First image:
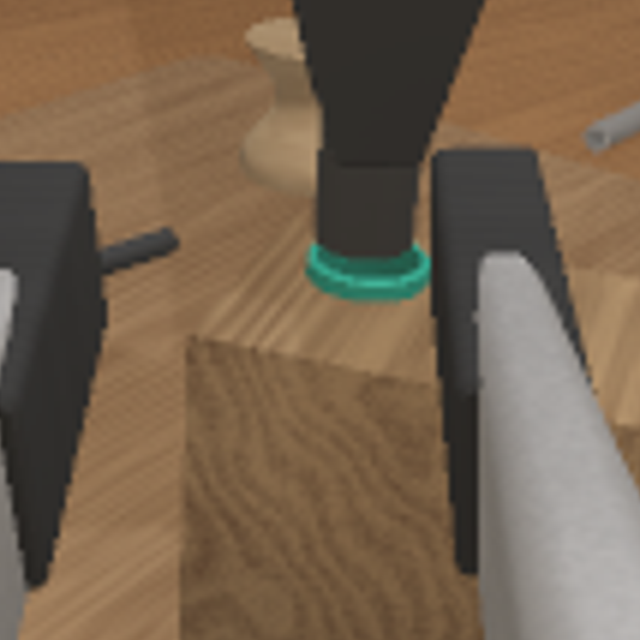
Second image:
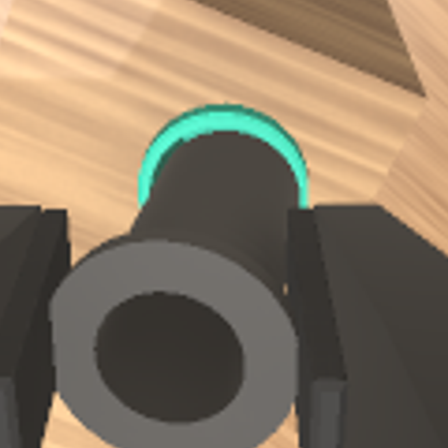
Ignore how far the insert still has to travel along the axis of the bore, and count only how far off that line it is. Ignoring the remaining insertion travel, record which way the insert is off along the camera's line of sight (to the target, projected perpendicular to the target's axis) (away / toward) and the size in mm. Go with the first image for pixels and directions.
Away, 1 mm
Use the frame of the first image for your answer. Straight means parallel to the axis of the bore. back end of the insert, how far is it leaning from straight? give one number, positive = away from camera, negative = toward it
-6°
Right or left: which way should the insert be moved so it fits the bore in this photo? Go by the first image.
right
